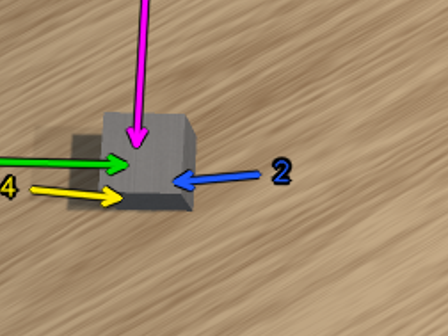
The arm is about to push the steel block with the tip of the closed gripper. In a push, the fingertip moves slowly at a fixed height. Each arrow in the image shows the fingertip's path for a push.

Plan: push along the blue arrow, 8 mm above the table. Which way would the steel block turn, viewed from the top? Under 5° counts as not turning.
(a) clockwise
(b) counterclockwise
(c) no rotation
a
